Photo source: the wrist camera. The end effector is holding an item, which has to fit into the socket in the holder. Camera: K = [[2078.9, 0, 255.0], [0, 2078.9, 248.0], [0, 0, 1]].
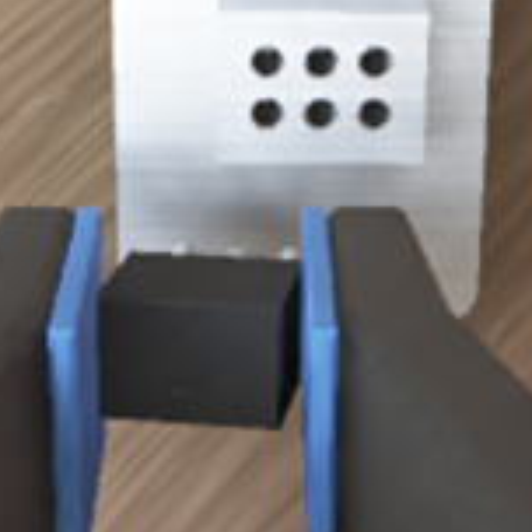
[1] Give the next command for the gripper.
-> Tilt the item's rear end 9 deg to the right and 4 deg further from the camera, pivoting on its tip. Move the item 9 mm to the right and 19 mm nearer to the camera. Then push it straight in.

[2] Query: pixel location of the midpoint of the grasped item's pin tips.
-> [236, 280]

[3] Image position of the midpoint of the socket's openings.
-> [321, 89]

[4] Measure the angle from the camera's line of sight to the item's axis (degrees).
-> 20 deg

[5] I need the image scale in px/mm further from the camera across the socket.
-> 10.3

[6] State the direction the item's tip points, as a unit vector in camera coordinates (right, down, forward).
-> [0.17, -0.28, 0.95]

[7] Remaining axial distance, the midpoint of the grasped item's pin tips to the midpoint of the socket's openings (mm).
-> 1 mm

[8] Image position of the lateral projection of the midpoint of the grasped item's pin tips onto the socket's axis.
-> [321, 92]

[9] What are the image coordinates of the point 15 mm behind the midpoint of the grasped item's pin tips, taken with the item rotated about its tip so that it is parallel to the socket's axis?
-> [235, 340]
